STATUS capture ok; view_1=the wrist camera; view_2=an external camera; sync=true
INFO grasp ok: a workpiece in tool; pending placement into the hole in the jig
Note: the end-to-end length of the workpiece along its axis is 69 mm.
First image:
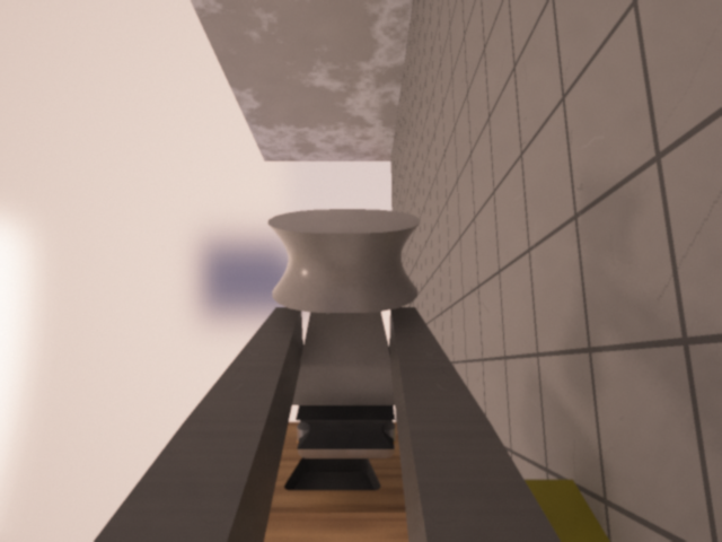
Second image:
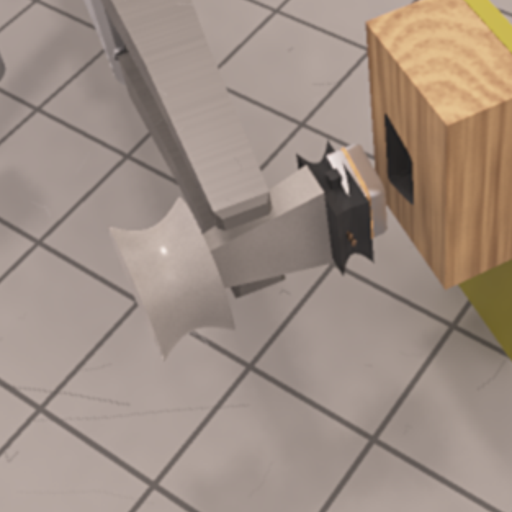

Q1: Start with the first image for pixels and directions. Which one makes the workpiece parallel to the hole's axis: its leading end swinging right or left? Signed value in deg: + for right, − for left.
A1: 0
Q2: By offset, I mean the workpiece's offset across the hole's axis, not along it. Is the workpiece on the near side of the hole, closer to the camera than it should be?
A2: No
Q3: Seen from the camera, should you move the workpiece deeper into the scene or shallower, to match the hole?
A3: Shallower
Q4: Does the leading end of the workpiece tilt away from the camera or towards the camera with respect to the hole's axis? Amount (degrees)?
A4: 0°
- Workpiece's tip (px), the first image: (347, 441)
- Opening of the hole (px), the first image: (333, 471)
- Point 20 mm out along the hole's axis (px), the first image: (332, 415)
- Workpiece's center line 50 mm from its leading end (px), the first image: (345, 288)
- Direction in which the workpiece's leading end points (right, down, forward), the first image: [0.00, 0.96, 0.29]
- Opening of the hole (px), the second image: (399, 164)
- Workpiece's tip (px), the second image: (373, 192)
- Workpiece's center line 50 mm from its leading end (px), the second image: (205, 265)
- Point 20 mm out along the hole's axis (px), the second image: (334, 192)
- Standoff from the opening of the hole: 9.3 mm
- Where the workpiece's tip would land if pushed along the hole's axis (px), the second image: (403, 179)
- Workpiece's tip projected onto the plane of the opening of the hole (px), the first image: (347, 466)
